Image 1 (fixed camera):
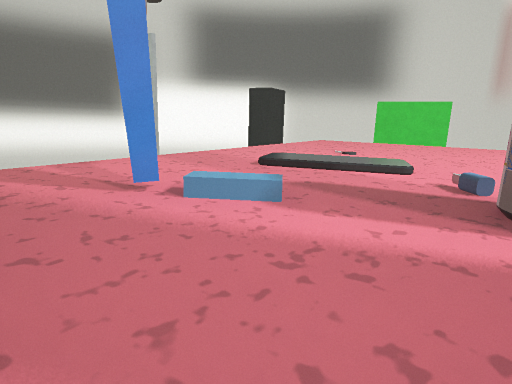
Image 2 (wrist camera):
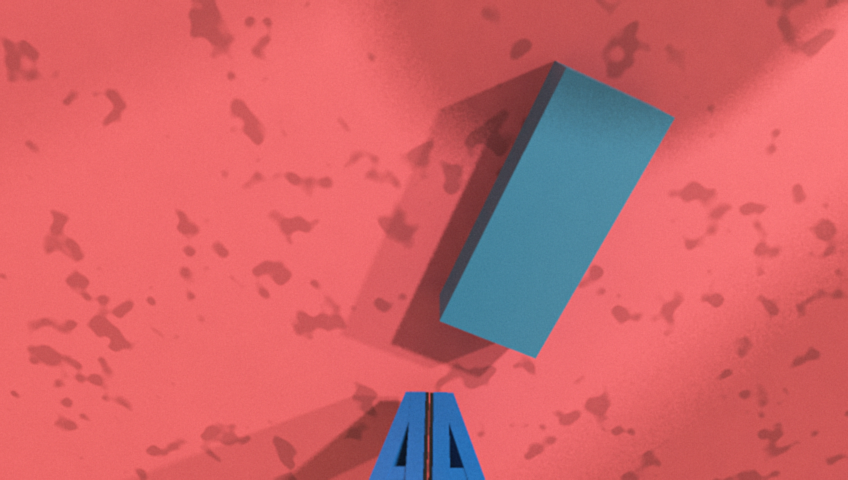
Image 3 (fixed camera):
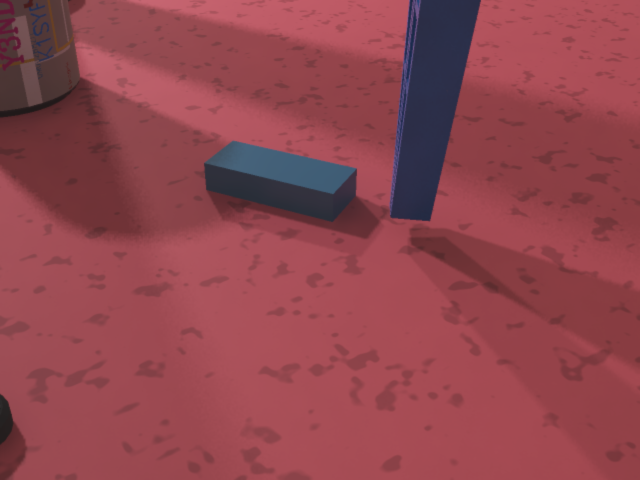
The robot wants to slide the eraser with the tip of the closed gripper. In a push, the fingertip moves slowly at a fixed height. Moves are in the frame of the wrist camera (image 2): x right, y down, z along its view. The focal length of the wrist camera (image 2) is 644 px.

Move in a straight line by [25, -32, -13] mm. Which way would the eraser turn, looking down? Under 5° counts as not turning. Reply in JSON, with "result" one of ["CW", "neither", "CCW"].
{"result": "CCW"}
